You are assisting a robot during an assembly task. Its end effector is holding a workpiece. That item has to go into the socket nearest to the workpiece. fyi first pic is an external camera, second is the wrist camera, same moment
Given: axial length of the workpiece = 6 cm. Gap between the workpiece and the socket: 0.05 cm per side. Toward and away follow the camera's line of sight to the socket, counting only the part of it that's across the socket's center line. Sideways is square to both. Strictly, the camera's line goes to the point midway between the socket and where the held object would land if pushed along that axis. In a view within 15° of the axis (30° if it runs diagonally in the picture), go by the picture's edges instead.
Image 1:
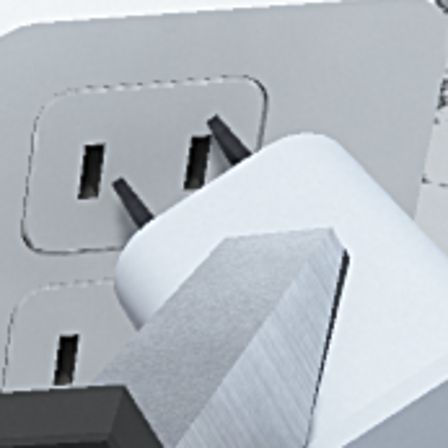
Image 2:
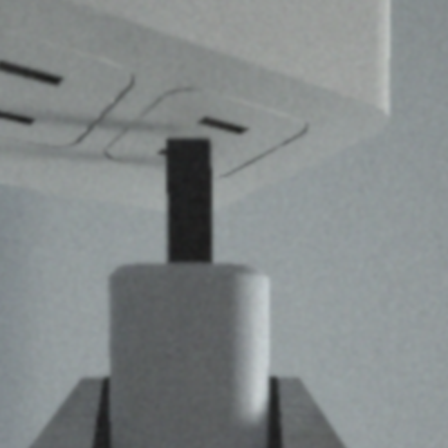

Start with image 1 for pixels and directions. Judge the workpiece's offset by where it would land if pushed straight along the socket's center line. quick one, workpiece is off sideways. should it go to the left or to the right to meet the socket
to the left
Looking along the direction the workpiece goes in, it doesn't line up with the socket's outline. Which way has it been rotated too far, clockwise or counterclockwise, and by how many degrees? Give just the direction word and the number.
counterclockwise 32
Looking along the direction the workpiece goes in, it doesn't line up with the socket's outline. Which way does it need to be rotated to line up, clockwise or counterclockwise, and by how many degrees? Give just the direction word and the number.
clockwise 32
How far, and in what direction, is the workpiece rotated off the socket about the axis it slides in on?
32 degrees counterclockwise
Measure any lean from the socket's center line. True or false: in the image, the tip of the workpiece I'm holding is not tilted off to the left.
False
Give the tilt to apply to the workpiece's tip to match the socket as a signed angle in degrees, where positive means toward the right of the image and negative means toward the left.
+4°
